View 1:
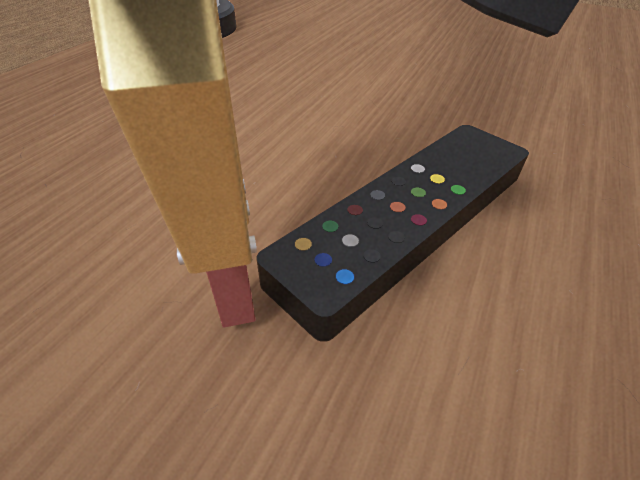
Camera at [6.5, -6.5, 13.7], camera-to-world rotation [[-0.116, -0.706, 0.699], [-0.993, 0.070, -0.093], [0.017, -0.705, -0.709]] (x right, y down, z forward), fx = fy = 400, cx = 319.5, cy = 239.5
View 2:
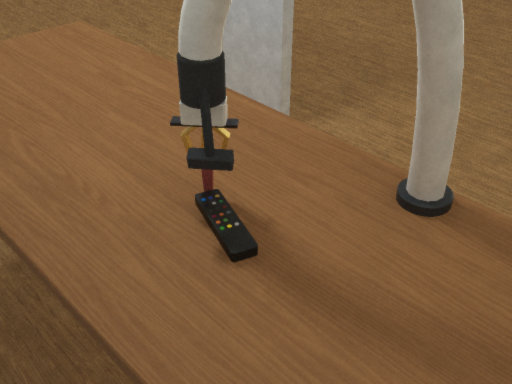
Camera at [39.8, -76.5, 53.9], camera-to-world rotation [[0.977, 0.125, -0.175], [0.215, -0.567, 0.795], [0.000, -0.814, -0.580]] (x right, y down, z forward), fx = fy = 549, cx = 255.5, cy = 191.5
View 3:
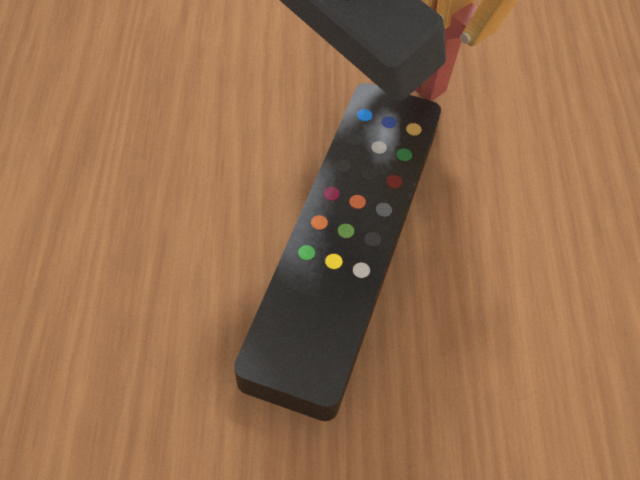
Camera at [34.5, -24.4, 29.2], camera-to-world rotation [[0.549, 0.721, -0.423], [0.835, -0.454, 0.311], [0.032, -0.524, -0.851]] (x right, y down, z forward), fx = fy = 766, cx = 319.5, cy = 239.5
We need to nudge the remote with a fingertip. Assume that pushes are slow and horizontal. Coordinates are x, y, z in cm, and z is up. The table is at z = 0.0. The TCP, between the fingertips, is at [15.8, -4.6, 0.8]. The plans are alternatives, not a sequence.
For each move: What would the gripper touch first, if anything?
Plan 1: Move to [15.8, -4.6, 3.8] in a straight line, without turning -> Nothing
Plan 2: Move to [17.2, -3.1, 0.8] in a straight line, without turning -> Nothing
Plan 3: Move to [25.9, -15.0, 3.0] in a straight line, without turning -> The remote
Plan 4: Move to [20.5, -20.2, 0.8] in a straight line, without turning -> The remote
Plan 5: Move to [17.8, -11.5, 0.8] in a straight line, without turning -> The remote
